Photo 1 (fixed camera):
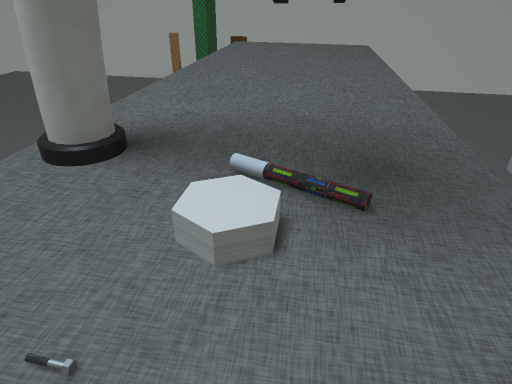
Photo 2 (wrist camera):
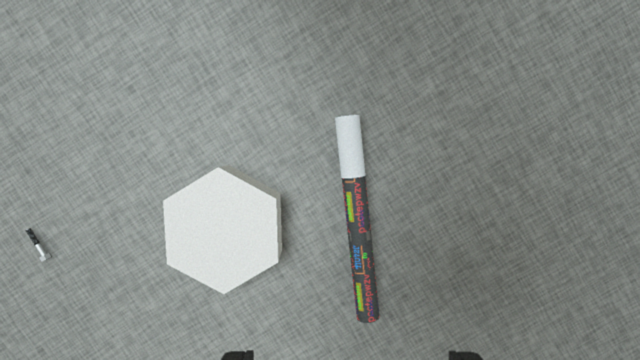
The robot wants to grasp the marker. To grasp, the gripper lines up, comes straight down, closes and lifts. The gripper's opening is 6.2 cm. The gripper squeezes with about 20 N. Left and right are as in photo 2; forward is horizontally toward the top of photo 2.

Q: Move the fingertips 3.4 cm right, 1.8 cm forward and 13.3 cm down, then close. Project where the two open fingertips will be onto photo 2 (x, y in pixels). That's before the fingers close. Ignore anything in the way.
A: (339, 217) and (434, 218)

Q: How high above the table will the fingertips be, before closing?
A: 1.8 cm

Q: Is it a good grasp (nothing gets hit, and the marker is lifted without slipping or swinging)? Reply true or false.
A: false

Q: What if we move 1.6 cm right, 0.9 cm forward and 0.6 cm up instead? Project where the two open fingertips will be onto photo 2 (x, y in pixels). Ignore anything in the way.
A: (304, 340) and (509, 341)

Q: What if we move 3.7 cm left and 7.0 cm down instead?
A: (203, 279) and (327, 279)

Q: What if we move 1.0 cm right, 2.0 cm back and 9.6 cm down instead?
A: (299, 295) and (408, 295)

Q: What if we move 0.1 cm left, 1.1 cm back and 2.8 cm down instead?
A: (264, 343) and (421, 344)

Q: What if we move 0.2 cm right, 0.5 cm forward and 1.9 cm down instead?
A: (267, 317) and (436, 317)

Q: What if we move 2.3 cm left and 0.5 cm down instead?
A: (188, 349) and (375, 349)
